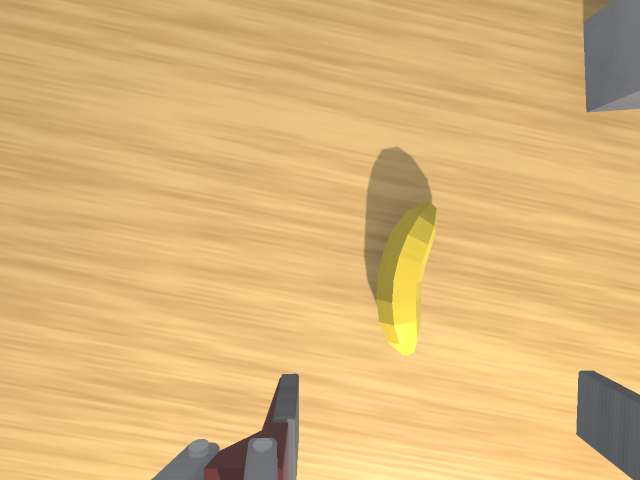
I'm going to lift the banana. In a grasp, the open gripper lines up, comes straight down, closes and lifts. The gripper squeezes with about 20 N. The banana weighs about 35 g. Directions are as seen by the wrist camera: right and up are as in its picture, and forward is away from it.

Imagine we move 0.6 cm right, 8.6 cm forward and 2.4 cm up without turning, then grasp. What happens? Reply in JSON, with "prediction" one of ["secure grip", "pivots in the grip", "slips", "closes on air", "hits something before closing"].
{"prediction": "secure grip"}

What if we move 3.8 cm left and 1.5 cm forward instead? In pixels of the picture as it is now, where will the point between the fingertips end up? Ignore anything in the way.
(333, 386)

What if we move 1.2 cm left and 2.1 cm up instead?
(407, 347)
